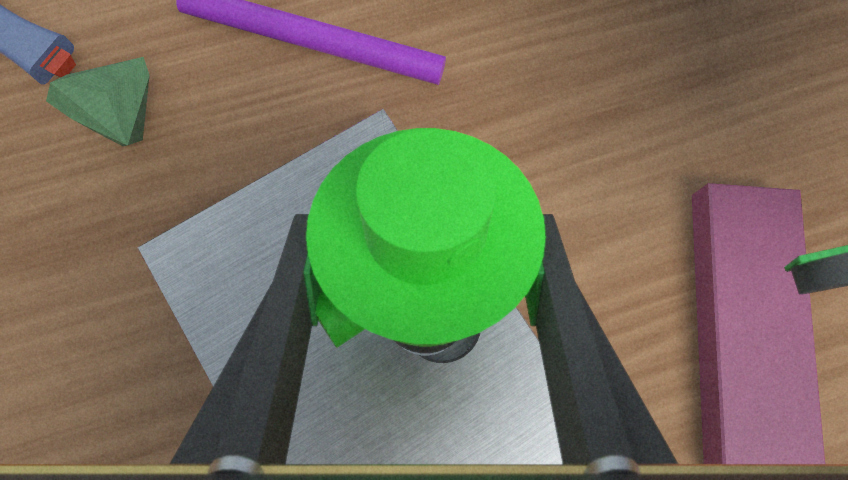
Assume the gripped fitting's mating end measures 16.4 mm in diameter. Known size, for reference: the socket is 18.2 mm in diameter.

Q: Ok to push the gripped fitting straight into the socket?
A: Not yet. Swing the gripped fitting's rear end 10.0 deg toward the bottom of the picture, pivoting on its tip. Shift the gripped fitting 4.5 mm right and 1.0 mm toward the top of the picture. Then slide it straight in.

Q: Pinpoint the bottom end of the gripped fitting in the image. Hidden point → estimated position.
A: (425, 320)

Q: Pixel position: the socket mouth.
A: (442, 322)

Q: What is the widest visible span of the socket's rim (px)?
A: 74

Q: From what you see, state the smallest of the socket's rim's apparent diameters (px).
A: 73

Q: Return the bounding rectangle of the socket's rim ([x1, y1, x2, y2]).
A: [405, 286, 478, 360]

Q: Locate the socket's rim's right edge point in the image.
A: (478, 322)

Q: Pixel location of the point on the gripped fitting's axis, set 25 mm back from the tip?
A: (425, 281)

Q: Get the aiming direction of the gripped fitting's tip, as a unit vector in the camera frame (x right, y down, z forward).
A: [0.00, 0.41, 0.91]

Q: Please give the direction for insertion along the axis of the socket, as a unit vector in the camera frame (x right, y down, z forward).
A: [-0.03, 0.25, 0.97]

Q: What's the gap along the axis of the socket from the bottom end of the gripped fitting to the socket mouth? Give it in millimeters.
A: Unclear from nearly end-on: roughly 10 to 26 mm. A look from the side would settle it.

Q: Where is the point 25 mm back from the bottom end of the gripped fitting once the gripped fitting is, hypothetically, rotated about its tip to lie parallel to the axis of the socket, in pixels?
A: (429, 304)

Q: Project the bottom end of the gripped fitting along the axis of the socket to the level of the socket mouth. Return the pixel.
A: (423, 326)
